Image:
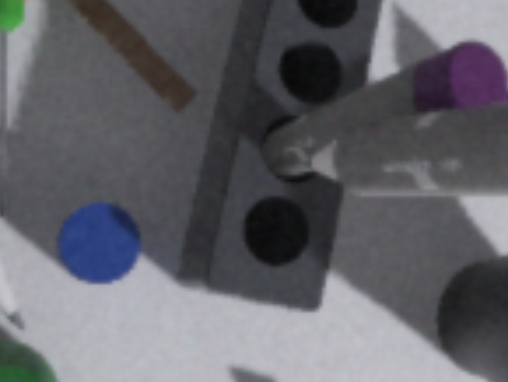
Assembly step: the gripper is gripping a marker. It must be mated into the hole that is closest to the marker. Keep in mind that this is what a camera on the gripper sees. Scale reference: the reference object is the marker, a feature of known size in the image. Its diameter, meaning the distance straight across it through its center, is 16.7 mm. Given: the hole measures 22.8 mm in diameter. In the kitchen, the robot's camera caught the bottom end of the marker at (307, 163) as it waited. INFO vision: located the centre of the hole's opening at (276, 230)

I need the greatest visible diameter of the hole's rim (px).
70

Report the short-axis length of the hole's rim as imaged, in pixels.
66

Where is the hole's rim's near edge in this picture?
(243, 238)

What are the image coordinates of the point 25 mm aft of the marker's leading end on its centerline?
(357, 159)

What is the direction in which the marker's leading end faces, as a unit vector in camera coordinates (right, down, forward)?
[-0.49, -0.08, 0.87]

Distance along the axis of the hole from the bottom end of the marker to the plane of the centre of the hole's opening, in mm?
Unclear at this size: roughly 46 to 74 mm. A closer look would settle it.

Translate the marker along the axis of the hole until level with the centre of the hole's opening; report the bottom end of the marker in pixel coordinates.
(244, 185)

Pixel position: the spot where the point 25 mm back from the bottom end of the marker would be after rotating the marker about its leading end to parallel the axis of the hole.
(347, 150)

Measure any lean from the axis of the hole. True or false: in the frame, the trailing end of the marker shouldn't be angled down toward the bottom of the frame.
True

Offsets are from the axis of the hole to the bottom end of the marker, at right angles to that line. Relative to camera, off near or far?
Near

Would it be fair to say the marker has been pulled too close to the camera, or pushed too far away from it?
pulled

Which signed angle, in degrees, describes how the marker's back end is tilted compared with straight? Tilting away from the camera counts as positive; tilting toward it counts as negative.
+5°

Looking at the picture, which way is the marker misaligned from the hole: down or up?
Up

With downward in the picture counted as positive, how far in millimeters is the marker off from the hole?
-16.7 mm
